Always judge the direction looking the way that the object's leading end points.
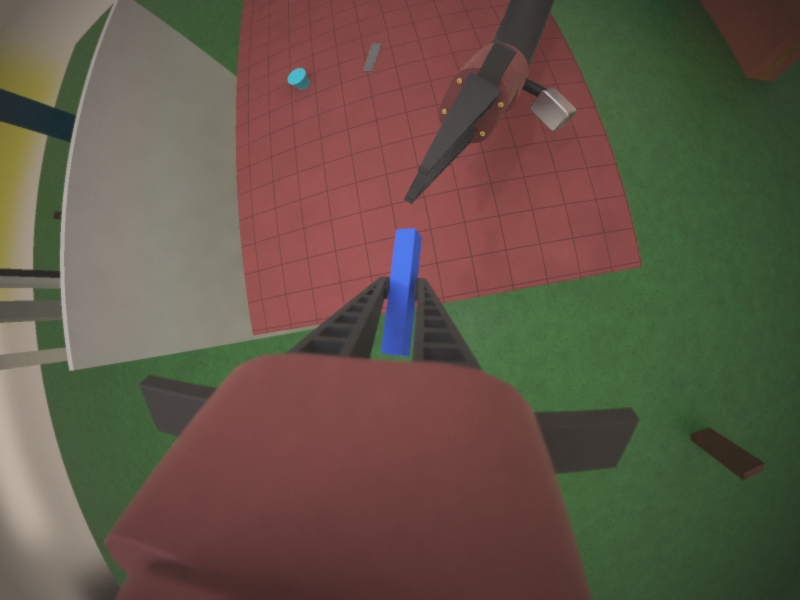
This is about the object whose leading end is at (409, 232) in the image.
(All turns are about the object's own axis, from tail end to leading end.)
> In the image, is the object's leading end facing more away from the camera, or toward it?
Away

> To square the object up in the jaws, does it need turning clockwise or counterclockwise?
Clockwise

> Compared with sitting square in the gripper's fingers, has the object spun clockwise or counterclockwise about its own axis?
Counterclockwise
